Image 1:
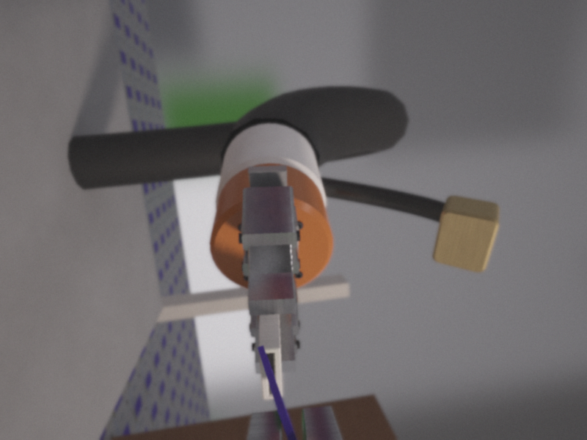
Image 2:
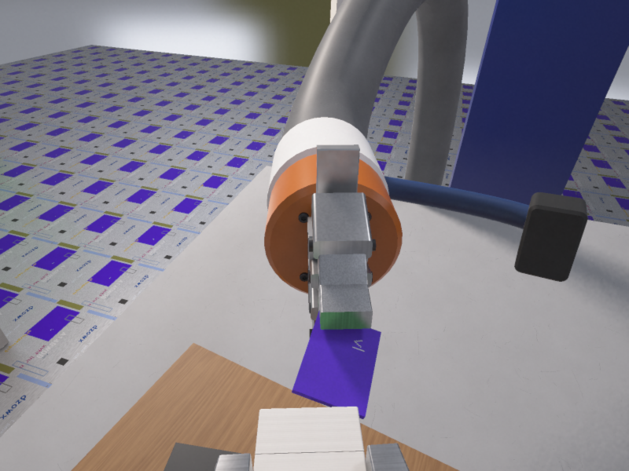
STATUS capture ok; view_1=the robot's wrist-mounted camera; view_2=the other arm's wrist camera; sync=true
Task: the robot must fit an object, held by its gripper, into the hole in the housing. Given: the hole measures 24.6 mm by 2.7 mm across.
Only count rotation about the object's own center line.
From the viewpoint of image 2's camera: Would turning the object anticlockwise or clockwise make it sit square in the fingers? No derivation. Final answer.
Anticlockwise
